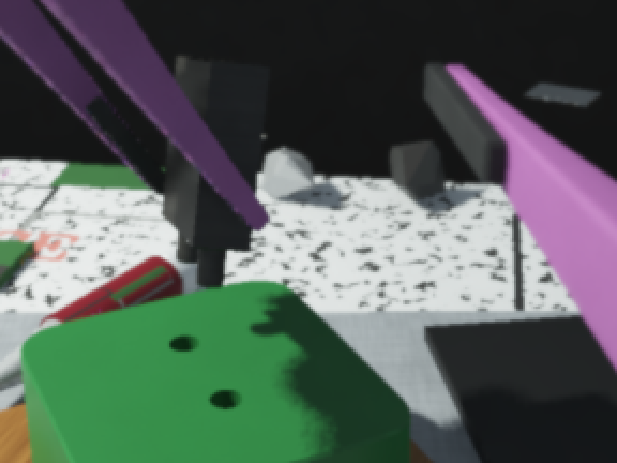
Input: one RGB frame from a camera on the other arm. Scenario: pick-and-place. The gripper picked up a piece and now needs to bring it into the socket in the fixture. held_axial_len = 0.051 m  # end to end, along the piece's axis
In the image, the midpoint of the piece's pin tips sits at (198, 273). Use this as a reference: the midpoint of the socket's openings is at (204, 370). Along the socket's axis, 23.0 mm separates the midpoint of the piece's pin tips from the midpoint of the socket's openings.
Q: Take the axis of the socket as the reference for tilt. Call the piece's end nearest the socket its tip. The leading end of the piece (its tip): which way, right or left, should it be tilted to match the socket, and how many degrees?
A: Right, 9°

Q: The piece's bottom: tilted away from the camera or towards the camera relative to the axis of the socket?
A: towards

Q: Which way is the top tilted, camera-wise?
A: Away from the camera.

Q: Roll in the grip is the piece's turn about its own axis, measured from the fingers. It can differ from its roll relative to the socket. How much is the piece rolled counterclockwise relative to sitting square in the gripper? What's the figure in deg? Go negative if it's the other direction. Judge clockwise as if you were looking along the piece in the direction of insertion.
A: -16

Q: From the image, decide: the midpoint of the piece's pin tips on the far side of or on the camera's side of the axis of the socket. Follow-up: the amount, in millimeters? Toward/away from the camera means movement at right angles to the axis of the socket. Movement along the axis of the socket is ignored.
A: 6 mm to the far side

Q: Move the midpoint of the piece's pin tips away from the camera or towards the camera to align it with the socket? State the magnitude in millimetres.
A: 6 mm towards

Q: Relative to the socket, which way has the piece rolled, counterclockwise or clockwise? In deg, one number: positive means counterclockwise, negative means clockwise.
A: -11
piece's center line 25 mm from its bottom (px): (208, 169)
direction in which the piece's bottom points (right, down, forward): [-0.10, 0.99, 0.03]
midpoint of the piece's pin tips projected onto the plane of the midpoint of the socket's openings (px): (202, 357)
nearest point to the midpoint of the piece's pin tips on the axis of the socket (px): (199, 284)
